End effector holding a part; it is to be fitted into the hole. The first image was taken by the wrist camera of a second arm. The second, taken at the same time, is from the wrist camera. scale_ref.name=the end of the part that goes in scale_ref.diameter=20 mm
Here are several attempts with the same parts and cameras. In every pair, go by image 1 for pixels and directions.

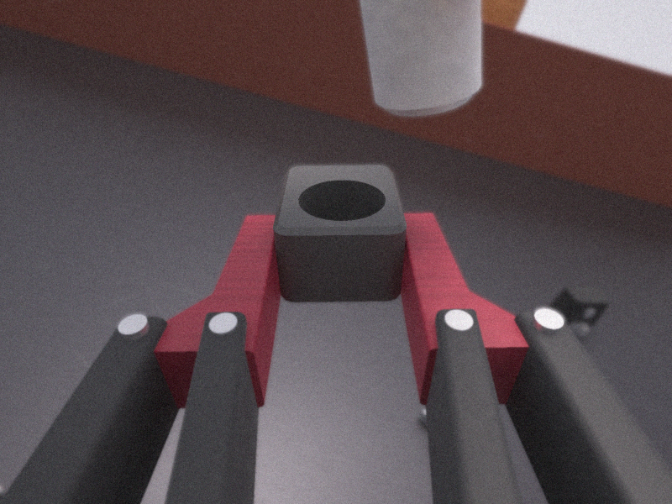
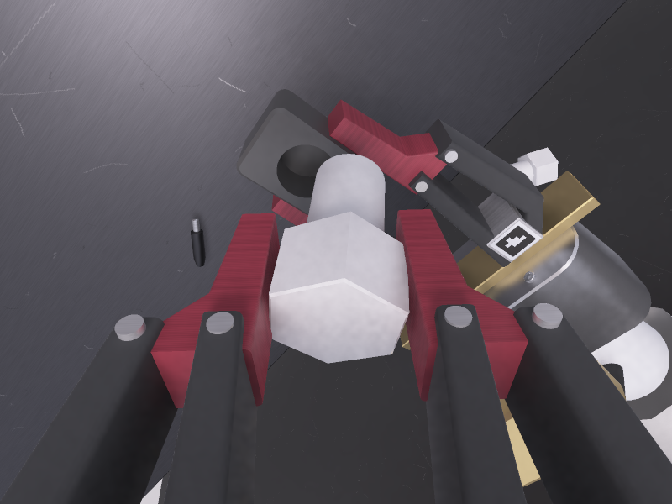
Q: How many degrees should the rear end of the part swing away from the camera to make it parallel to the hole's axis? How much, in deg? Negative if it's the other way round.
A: +2
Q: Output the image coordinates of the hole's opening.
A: [341, 198]

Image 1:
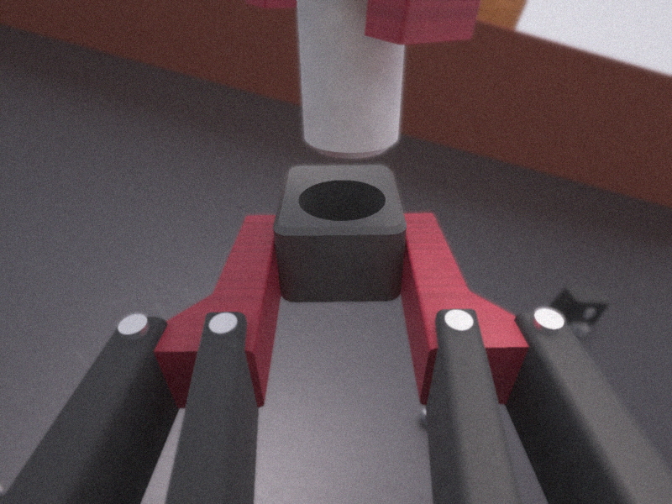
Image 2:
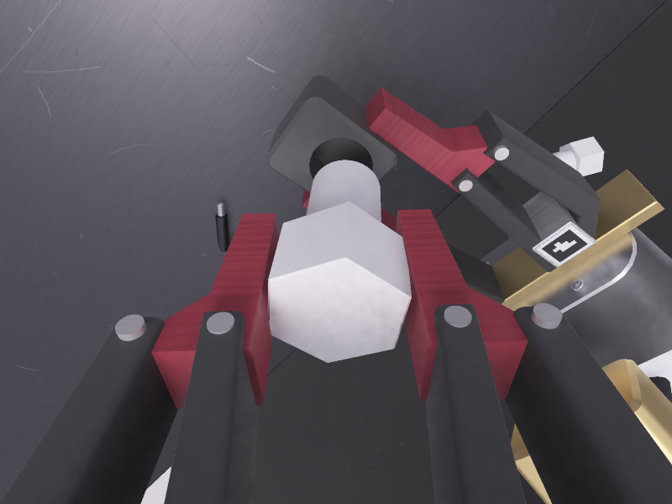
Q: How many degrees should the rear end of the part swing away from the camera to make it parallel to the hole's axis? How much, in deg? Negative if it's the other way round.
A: -1
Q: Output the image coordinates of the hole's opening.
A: [341, 198]

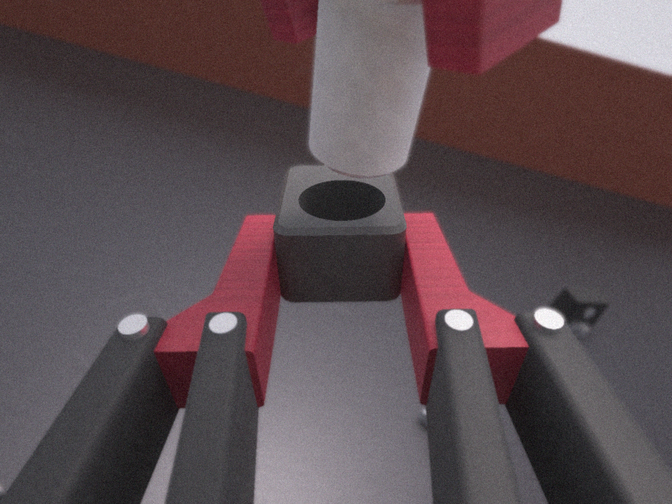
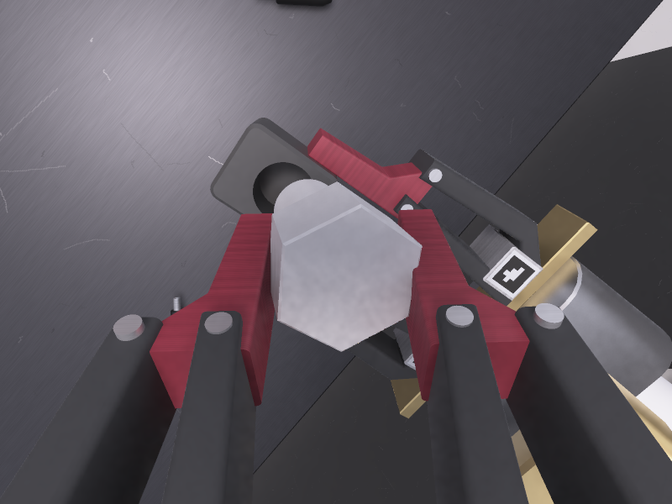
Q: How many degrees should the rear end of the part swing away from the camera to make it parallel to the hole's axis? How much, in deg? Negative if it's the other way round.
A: +9
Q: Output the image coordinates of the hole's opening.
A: [341, 198]
